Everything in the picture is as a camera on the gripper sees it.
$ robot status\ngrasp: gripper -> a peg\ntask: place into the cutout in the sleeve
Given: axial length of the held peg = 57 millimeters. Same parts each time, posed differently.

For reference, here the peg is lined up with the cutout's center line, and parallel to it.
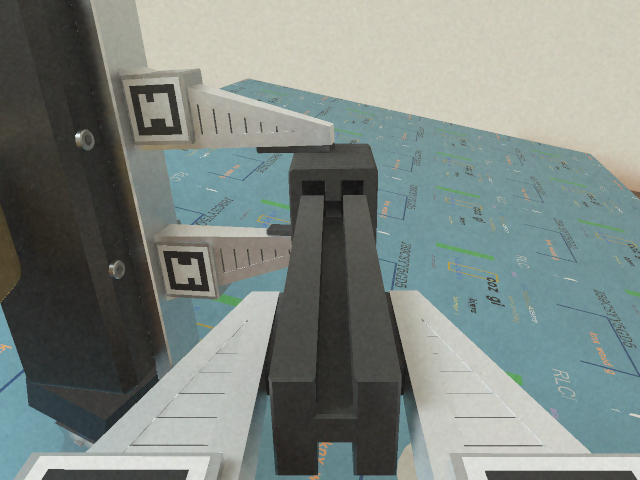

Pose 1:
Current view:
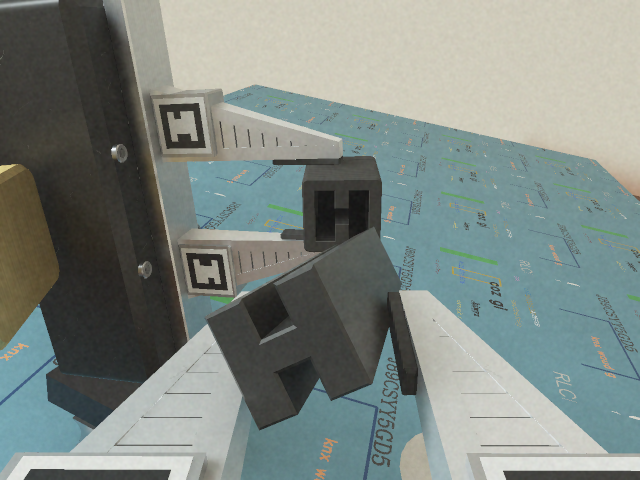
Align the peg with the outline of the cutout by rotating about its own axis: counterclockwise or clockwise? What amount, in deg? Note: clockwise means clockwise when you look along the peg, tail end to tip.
clockwise, 28°
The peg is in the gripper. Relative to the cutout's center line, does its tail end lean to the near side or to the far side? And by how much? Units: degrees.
near side, 18°
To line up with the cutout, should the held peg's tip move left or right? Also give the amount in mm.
left, 3.5 mm
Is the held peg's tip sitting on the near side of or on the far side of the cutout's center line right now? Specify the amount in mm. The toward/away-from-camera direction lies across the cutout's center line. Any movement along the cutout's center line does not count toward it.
far side, 3.4 mm
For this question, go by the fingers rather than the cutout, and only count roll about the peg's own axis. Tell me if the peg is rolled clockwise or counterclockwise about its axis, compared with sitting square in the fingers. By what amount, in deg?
counterclockwise, 26°
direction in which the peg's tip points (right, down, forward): [0.21, -0.08, 0.98]

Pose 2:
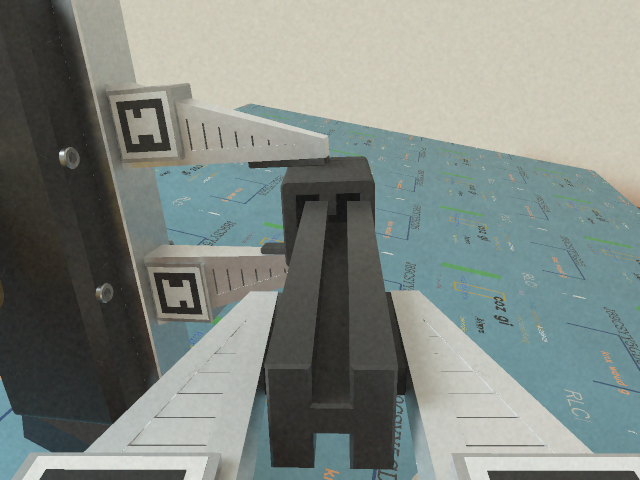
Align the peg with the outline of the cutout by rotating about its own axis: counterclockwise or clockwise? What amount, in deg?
counterclockwise, 1°
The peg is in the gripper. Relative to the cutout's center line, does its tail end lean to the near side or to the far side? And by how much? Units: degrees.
0°
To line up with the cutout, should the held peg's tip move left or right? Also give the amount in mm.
left, 1.9 mm
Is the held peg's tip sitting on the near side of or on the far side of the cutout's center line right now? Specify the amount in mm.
far side, 0.5 mm
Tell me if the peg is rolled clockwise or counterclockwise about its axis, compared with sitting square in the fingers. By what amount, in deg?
0°
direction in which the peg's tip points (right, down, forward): [0.04, -0.35, 0.94]

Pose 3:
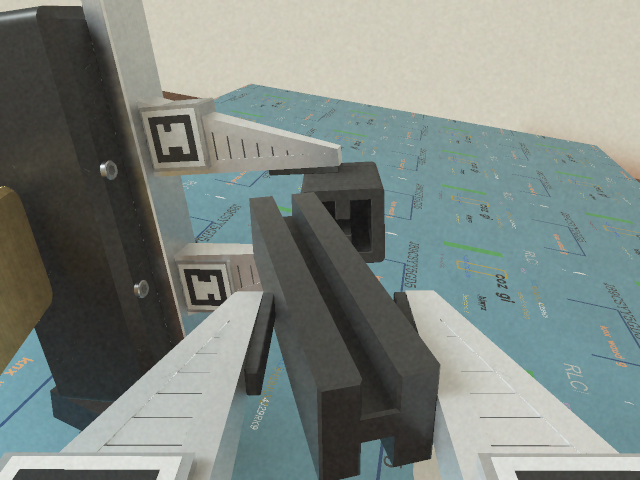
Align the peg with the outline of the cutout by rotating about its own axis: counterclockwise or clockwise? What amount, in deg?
counterclockwise, 2°
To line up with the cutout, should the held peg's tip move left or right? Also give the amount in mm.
right, 13.4 mm
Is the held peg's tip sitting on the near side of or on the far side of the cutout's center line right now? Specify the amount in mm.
near side, 5.9 mm
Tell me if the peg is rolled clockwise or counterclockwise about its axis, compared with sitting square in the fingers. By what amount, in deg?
0°
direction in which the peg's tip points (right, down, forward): [-0.24, -0.39, 0.89]

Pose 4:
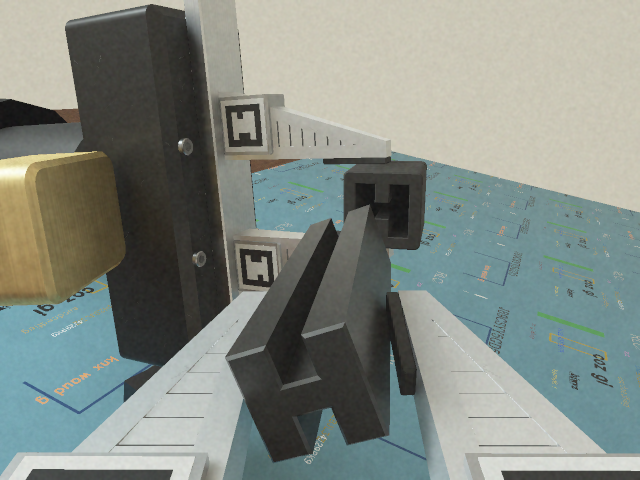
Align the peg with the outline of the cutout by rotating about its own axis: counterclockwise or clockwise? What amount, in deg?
clockwise, 21°
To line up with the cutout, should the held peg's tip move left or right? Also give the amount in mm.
right, 3.4 mm
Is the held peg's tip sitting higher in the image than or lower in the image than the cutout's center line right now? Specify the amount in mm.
lower, 2.0 mm
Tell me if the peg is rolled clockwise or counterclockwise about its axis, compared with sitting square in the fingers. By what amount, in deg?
counterclockwise, 20°
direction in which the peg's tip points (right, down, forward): [0.13, -0.26, 0.96]

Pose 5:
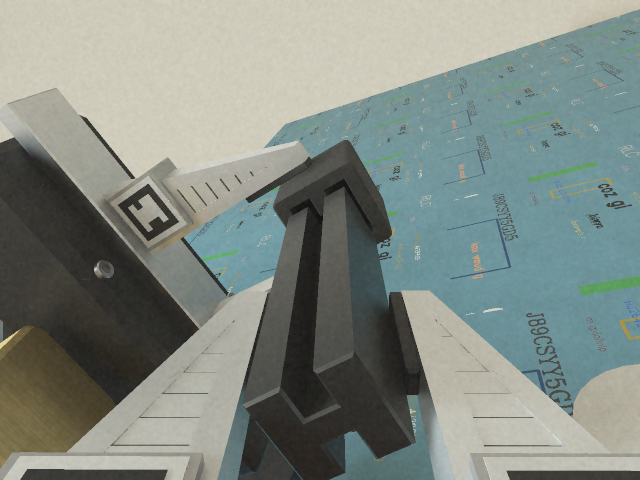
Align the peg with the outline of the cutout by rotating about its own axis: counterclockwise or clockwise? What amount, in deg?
0°
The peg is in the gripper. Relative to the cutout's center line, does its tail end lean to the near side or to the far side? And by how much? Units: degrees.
0°
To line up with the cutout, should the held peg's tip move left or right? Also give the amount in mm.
0.0 mm
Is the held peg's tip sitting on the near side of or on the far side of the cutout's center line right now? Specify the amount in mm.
far side, 0.1 mm
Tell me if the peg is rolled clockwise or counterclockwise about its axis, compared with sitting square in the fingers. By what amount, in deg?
counterclockwise, 30°
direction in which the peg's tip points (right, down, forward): [0.02, -0.37, 0.93]

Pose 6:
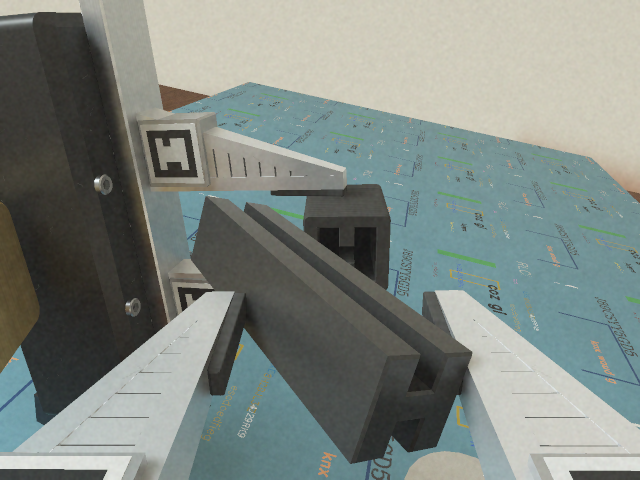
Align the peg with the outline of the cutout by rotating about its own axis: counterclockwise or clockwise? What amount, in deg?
counterclockwise, 19°
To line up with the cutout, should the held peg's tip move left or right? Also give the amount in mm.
right, 25.7 mm
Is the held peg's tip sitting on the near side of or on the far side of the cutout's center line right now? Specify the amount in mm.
near side, 6.2 mm
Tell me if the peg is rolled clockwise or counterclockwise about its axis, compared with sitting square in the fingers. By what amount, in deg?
clockwise, 20°
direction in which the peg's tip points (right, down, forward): [-0.50, -0.34, 0.79]

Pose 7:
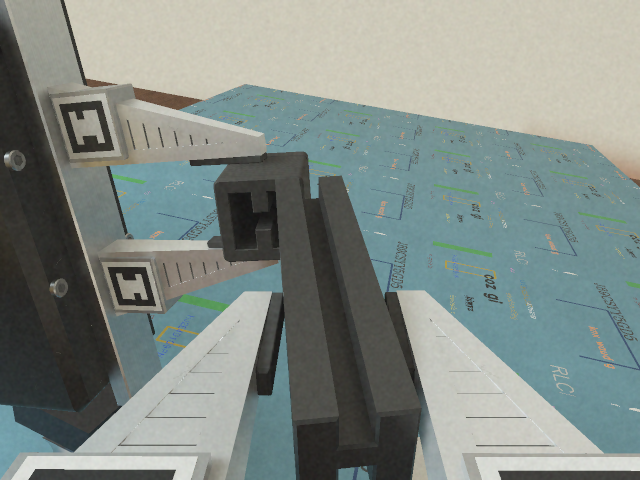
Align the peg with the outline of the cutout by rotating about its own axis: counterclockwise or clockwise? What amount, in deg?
counterclockwise, 2°
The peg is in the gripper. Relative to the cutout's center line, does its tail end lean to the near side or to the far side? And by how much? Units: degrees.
far side, 7°
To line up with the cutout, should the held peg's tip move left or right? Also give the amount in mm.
left, 8.9 mm
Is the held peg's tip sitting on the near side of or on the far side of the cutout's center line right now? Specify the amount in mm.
near side, 8.8 mm
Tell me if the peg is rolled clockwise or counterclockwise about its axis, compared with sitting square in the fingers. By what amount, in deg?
clockwise, 1°
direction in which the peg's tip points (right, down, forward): [-0.11, -0.52, 0.85]
